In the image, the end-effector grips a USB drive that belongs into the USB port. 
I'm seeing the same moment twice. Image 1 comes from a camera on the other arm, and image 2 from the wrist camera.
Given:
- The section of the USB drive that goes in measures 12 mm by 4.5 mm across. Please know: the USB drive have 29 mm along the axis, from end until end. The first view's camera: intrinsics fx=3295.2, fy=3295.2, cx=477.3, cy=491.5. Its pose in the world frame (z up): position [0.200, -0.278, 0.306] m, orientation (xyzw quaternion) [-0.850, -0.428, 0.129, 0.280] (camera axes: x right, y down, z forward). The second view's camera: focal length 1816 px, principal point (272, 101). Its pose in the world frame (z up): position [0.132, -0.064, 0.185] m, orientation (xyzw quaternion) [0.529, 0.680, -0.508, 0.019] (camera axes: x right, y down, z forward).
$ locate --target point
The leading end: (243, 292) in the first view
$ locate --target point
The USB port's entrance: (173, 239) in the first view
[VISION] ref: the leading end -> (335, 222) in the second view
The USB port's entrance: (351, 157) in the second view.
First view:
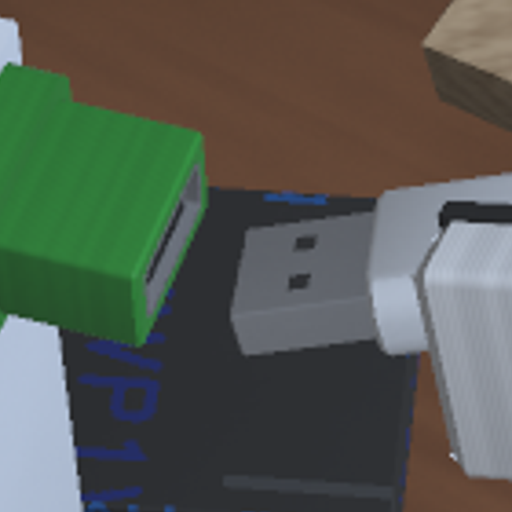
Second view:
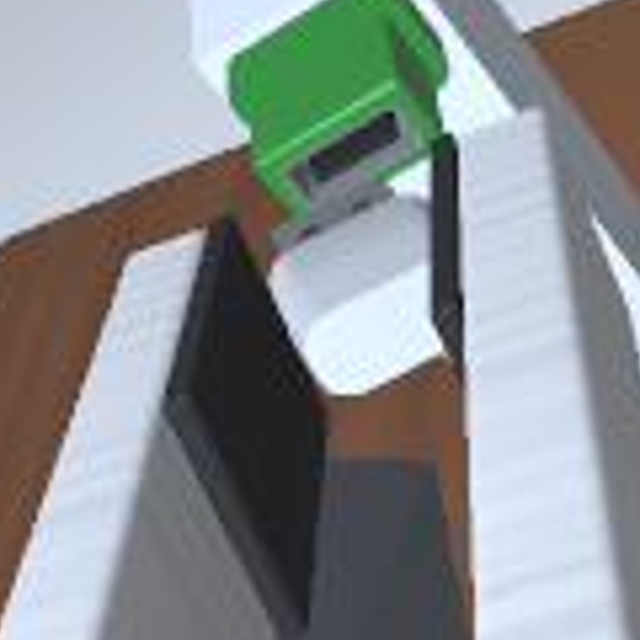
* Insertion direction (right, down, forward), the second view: [-0.06, -0.55, 0.83]
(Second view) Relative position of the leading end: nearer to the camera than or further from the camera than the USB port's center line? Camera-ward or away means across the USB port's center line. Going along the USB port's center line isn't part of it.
Further
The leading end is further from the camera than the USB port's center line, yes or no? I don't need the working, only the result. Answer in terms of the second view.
Yes
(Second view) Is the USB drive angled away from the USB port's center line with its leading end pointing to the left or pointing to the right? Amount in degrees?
8° left
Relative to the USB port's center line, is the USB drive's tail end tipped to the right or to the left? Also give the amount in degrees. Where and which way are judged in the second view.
8° right
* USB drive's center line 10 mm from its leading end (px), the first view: (358, 276)
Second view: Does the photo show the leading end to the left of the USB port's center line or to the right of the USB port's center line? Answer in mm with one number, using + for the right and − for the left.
-3
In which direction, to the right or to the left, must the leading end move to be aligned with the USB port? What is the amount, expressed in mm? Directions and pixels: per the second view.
3 mm right
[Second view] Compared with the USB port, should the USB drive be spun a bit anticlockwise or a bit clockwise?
anticlockwise
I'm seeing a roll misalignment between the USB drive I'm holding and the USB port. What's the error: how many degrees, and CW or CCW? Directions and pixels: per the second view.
11° CW
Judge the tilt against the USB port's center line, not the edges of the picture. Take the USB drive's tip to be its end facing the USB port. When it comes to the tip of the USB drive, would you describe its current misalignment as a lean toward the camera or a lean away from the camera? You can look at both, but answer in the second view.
Away
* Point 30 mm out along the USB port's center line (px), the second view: (386, 360)
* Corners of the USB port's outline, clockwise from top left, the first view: (196, 166), (199, 205), (149, 314), (146, 275)
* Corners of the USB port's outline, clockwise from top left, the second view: (283, 171), (391, 107), (419, 142), (312, 204)
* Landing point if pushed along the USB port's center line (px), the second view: (328, 177)
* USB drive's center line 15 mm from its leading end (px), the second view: (364, 270)
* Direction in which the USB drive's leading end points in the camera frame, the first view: [-0.97, 0.12, 0.19]
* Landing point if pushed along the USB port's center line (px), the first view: (161, 272)
